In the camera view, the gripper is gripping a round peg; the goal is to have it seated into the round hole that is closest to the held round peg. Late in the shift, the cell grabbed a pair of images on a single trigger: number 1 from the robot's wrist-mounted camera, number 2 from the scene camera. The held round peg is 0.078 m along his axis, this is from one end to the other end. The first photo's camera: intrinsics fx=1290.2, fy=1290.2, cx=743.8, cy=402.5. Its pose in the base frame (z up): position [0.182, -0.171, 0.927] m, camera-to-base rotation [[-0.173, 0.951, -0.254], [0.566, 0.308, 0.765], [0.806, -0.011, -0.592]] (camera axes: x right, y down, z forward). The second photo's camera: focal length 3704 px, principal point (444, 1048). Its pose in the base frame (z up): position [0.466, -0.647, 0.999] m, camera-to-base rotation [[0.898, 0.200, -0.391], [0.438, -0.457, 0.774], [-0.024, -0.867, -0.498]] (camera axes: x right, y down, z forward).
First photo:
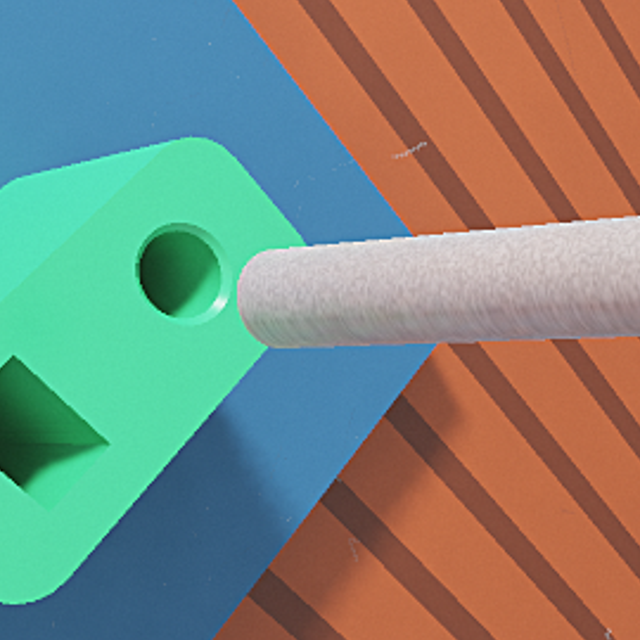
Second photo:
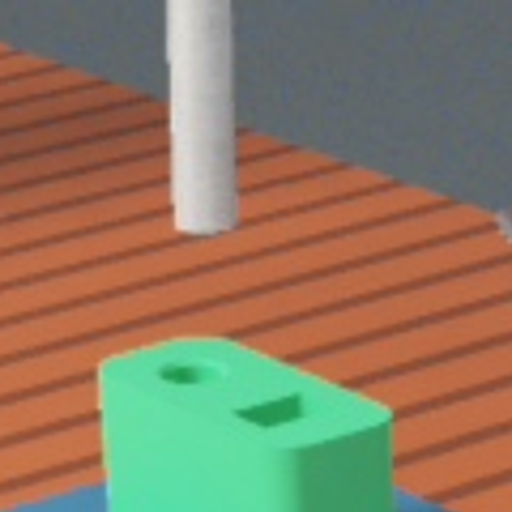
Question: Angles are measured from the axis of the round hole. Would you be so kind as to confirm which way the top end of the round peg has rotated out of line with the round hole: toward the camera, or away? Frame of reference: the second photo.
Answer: Away

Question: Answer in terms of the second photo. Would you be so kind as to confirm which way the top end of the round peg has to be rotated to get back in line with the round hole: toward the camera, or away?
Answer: Toward

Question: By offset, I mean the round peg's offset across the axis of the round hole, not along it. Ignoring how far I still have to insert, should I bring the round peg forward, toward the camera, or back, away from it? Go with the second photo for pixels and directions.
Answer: I should bring it back.

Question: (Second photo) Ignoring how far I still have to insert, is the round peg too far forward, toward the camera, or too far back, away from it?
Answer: It's too far forward.

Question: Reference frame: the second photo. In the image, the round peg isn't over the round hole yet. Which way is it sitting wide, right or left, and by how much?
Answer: Right, 4 mm

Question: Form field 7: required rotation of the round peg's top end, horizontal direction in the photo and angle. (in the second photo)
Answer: Left, 2°

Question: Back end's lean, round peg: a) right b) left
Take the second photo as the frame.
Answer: a
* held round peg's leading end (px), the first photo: (278, 299)
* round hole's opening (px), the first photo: (185, 274)
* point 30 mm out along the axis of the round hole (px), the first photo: (329, 255)
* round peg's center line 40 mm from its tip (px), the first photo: (563, 281)
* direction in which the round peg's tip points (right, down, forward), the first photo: [-0.86, 0.00, 0.51]
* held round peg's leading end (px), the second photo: (205, 225)
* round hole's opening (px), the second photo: (192, 371)
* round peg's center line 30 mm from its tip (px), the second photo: (200, 51)
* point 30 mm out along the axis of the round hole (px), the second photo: (182, 209)
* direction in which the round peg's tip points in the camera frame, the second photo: [0.00, 0.91, 0.41]
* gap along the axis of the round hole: 29 mm
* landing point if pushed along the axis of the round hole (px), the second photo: (214, 383)
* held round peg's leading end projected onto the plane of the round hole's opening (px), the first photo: (139, 313)

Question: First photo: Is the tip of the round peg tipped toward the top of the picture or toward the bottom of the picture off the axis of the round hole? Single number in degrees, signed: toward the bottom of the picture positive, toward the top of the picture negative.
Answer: -2

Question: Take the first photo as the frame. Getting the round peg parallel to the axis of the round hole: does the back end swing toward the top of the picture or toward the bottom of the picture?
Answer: up
